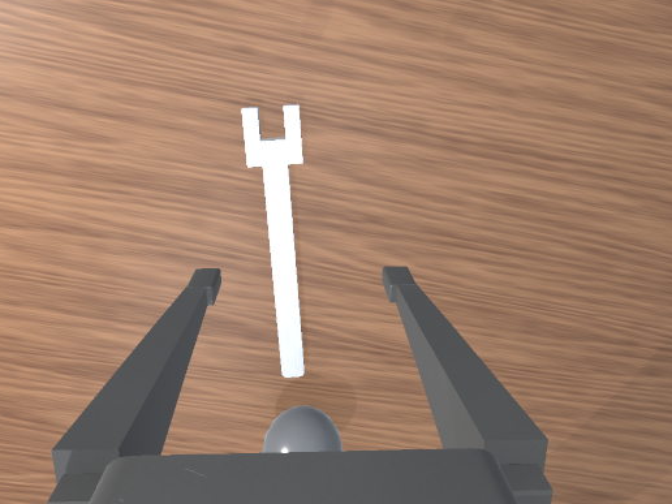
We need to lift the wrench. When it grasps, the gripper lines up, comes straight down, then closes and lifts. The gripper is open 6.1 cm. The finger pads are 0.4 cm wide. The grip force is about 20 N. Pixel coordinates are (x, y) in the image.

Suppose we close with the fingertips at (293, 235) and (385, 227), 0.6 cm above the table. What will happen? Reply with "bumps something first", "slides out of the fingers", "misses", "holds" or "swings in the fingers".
bumps something first
